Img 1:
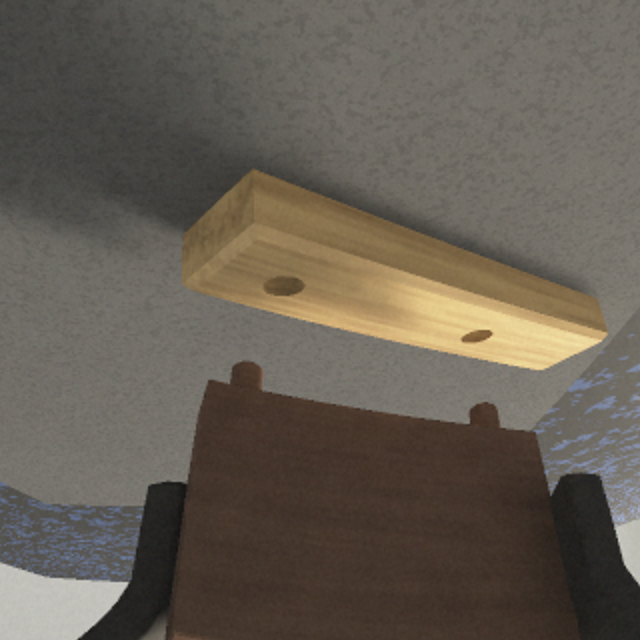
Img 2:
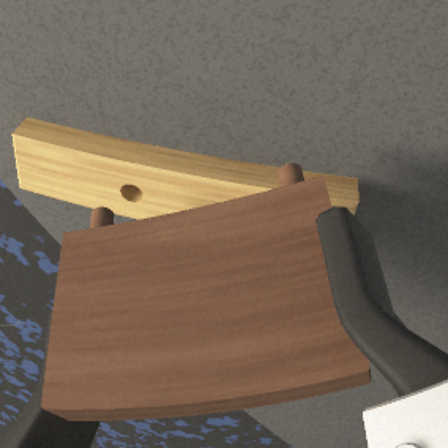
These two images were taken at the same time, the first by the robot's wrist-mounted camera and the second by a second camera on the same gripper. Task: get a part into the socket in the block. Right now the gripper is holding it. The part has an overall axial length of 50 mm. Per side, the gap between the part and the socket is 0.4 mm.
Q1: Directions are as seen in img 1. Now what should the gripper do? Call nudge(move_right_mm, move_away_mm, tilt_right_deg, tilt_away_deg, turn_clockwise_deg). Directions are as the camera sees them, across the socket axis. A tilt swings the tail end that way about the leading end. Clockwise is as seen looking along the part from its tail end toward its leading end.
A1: nudge(5.7, -12.6, 3, 19, 21)
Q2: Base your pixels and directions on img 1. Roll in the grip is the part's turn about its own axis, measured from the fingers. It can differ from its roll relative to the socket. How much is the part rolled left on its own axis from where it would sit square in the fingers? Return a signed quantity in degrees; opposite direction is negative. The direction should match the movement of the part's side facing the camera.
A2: -17
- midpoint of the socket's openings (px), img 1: (392, 315)
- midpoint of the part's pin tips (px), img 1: (370, 392)
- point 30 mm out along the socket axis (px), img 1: (419, 489)
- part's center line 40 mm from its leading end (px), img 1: (380, 601)
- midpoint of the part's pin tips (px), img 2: (192, 193)
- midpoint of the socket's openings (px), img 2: (216, 210)
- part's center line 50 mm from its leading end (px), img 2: (203, 407)
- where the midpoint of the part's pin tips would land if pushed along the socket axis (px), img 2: (200, 169)
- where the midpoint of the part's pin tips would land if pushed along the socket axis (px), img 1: (364, 347)
